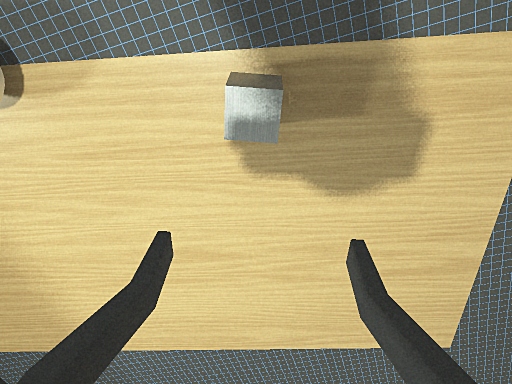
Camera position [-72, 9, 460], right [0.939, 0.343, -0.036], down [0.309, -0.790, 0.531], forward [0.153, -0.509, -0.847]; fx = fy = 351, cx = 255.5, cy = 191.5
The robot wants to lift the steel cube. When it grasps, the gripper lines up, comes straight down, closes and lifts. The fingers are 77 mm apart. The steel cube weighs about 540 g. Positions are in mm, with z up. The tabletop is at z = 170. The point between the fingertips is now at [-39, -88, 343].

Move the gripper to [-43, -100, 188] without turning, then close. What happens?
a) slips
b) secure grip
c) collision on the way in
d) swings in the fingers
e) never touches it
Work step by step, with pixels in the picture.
Open fingertips: [208, 130] and [301, 134]
Their height above the table: 18 mm
Way in: clear.
The fingers overlap it by 23 mm from their tips.
Width at the pads: 41 mm
Once gripped, the pads press on it head-on.
Weight: about 540 g
Center of mass: [253, 106], 20 mm horizontally from the middle of where it's gripped
The pads can hold that.
Answer: b

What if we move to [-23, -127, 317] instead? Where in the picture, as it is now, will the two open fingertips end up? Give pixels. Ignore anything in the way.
[195, 270] and [331, 276]

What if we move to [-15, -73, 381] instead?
[225, 308] and [457, 318]
